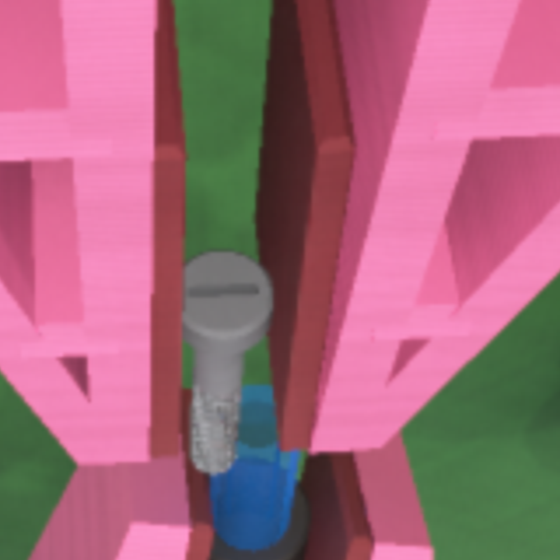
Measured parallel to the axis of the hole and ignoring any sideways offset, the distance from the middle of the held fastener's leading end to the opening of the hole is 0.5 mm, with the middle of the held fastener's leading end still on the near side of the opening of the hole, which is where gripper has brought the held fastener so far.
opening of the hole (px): (257, 424)
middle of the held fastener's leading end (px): (213, 453)
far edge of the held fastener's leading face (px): (215, 432)
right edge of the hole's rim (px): (284, 426)
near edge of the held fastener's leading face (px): (211, 474)
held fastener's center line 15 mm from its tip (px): (219, 336)
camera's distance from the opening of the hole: 11.7 cm
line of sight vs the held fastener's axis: 26°
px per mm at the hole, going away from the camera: 13.9
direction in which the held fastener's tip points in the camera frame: [0.01, 0.58, 0.81]
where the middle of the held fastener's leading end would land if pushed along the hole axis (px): (212, 456)
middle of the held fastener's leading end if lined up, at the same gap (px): (258, 421)
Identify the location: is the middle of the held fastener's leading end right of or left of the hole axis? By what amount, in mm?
2.7 mm left
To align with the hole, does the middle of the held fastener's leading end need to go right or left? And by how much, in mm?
2.7 mm right
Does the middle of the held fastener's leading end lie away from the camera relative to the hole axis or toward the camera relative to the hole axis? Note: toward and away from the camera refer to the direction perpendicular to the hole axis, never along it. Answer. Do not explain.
toward
